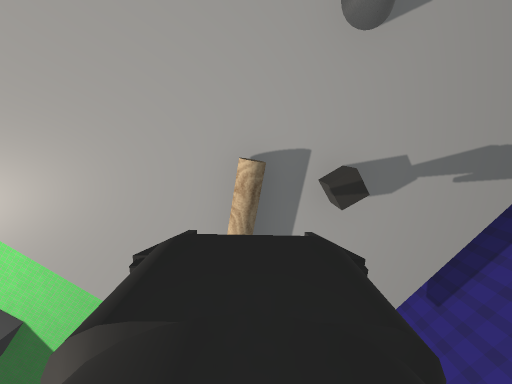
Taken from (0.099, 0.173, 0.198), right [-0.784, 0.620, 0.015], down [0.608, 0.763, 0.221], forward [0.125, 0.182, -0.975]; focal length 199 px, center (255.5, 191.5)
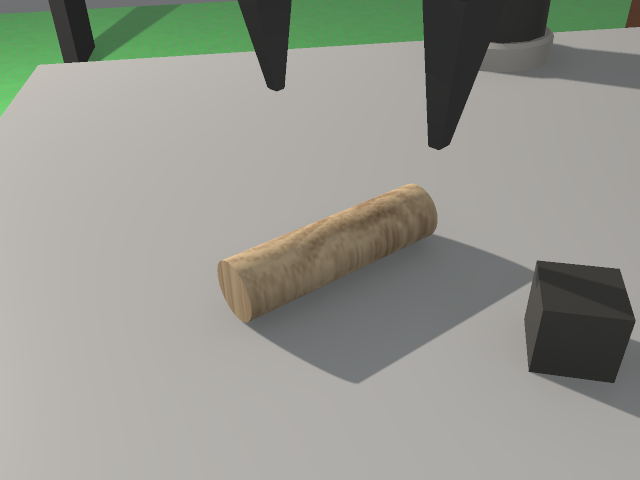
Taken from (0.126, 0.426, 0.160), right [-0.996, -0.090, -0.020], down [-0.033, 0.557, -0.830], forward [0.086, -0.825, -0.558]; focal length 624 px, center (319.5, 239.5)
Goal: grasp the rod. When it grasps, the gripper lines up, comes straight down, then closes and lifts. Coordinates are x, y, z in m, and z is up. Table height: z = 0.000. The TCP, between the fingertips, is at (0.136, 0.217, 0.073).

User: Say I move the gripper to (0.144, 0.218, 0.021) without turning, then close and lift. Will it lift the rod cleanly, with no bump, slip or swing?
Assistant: No
